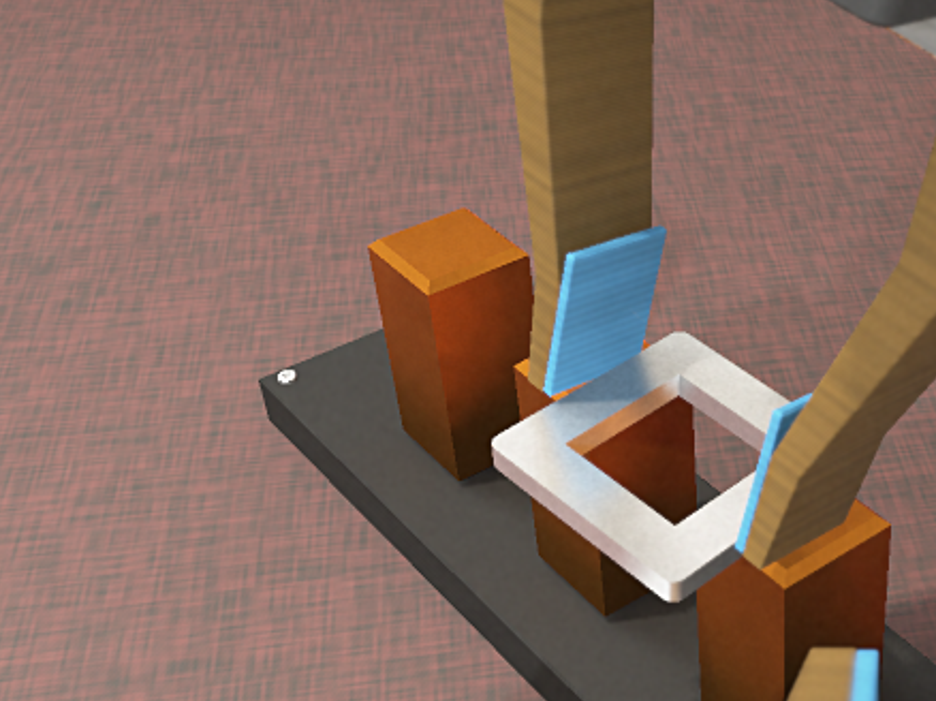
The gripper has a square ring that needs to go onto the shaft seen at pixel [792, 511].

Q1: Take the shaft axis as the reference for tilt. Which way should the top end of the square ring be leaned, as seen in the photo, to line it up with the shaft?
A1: Left
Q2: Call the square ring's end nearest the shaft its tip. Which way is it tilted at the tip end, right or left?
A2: left
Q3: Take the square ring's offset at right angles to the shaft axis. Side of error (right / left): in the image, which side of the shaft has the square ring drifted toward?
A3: Left
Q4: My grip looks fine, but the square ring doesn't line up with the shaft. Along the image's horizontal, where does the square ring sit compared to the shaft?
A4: To the left of it.
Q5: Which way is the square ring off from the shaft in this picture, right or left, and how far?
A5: Left, 20.3 mm
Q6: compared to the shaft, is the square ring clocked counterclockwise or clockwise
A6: counterclockwise
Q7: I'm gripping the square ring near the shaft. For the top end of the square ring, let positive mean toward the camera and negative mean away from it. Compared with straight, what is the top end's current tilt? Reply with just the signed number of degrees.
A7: 4
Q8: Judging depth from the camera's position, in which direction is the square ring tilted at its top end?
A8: Toward the camera's position
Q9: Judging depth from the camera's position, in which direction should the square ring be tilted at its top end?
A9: Away from the camera's position
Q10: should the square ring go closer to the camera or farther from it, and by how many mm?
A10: farther from the camera, 6.9 mm
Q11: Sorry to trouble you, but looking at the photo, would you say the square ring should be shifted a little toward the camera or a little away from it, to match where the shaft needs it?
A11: away
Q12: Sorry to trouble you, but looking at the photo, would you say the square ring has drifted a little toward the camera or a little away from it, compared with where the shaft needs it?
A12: toward
